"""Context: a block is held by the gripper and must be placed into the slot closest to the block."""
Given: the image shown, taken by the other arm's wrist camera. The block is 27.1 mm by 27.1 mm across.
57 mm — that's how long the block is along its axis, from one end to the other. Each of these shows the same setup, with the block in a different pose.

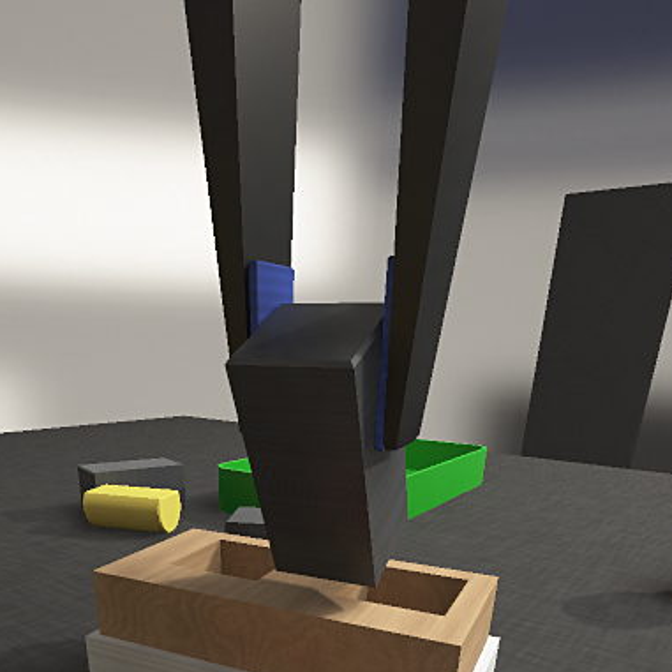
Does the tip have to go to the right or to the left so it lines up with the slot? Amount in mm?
Right, 16.6 mm
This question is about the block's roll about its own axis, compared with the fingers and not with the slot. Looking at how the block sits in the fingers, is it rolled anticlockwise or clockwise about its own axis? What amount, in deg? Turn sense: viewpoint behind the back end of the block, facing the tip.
Anticlockwise, 0.1°
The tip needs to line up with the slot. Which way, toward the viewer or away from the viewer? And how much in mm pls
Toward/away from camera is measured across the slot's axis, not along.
Toward, 0.4 mm
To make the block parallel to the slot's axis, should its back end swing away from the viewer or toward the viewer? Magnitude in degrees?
Away, 23.8°
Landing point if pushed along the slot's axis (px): (341, 582)

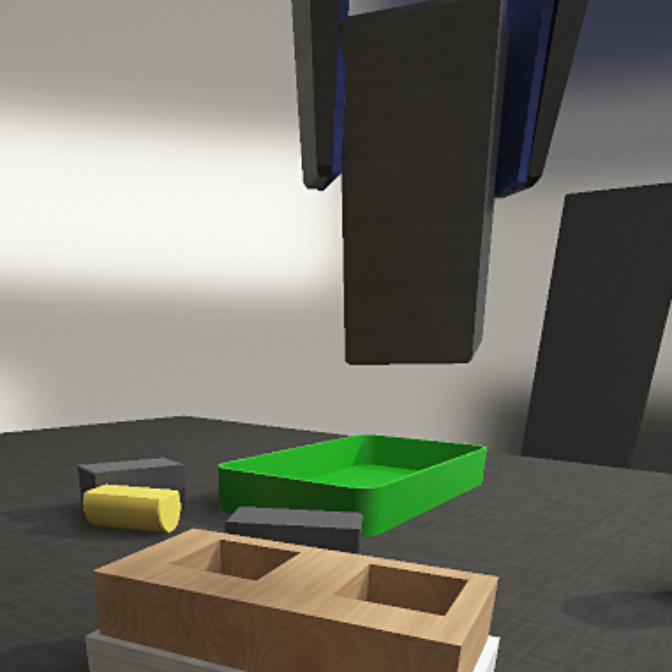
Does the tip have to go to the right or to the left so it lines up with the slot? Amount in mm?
Right, 2.5 mm
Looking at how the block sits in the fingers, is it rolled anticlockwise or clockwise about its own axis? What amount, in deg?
Clockwise, 25.8°
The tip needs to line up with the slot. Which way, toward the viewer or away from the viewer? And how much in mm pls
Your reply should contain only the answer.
Toward, 1.2 mm
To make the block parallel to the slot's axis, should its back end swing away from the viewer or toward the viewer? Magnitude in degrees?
Away, 8.3°
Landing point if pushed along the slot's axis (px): (394, 584)

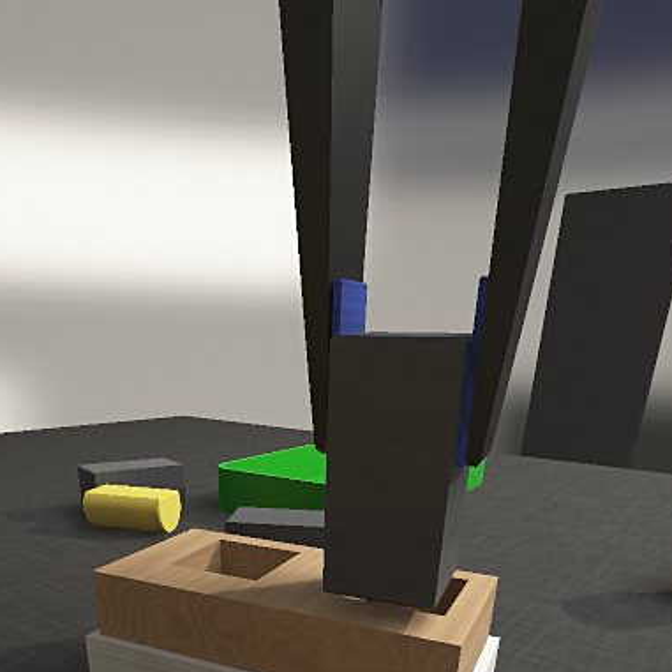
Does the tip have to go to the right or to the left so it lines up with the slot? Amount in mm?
Right, 3.1 mm
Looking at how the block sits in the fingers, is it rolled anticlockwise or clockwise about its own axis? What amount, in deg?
Clockwise, 0.1°
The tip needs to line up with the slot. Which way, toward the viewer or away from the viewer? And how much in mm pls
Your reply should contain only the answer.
Away, 9.2 mm
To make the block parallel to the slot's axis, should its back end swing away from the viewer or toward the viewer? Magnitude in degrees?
Away, 2.5°
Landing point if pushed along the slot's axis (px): (390, 598)

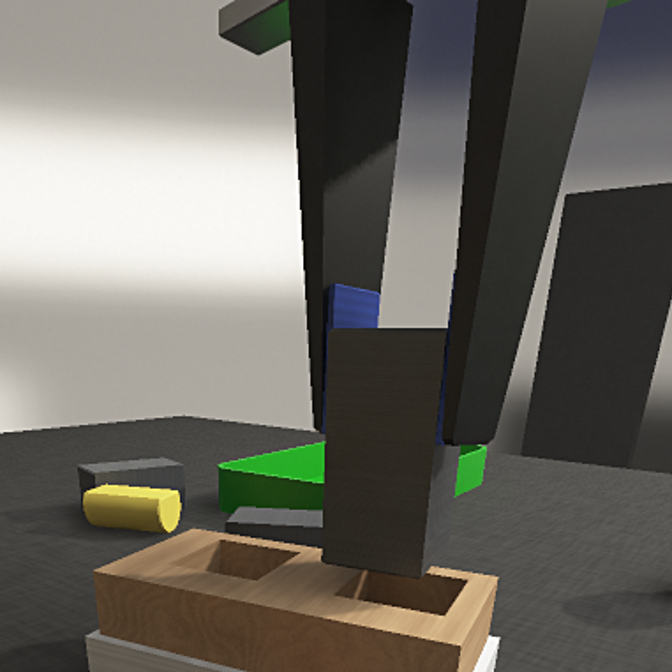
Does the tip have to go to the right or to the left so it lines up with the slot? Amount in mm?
Right, 5.3 mm
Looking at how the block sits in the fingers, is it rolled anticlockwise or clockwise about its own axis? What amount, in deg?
Anticlockwise, 19.3°
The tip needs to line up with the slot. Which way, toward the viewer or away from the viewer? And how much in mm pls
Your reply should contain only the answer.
Toward, 6.7 mm
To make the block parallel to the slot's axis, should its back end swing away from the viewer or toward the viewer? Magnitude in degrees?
Away, 0.3°
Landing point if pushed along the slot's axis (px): (384, 577)

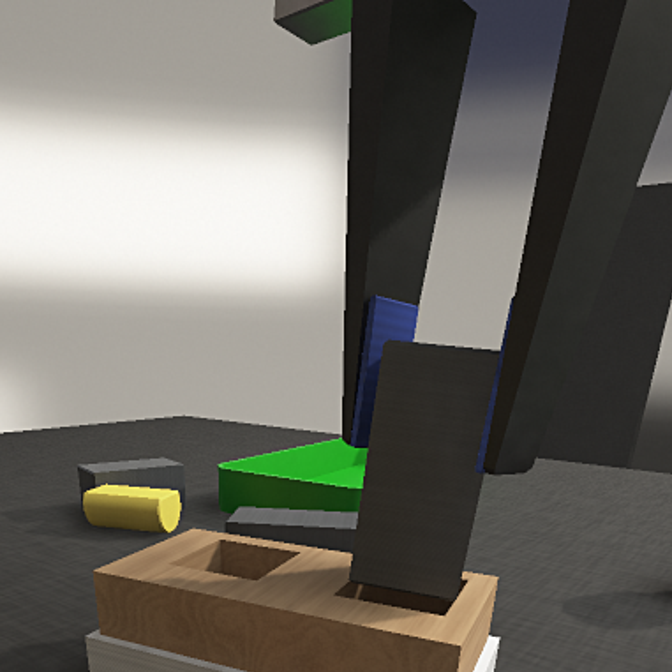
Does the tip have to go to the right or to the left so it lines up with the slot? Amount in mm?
Left, 0.7 mm
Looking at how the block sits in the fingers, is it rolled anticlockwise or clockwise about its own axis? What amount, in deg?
Anticlockwise, 29.7°
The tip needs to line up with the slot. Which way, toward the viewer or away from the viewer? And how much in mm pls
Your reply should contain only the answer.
Toward, 2.1 mm
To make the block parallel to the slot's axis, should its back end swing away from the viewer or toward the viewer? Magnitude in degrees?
Toward, 3.1°
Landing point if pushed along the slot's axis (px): (406, 584)

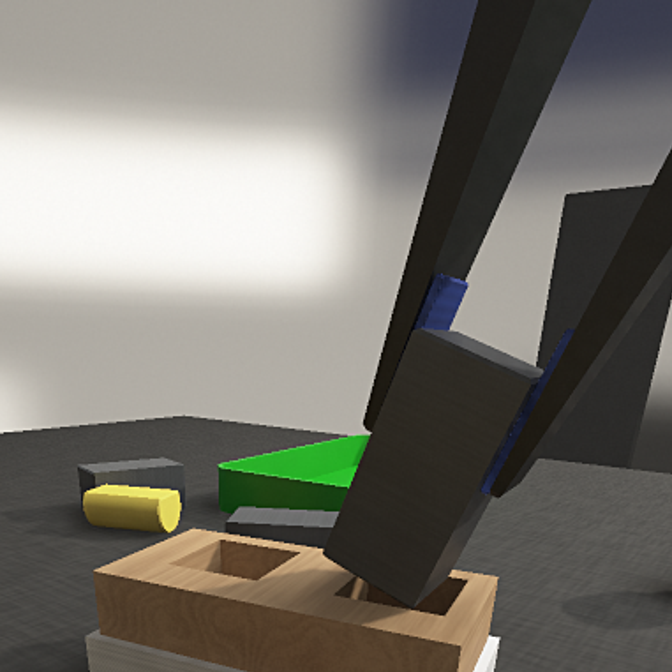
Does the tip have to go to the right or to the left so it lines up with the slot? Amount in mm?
Right, 4.9 mm
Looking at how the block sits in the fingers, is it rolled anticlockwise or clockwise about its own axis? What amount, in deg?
0.0°
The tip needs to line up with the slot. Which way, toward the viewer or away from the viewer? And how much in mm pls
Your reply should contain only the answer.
Toward, 1.0 mm
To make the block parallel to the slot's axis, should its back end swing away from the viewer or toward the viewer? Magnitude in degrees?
Away, 7.2°
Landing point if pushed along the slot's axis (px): (385, 584)
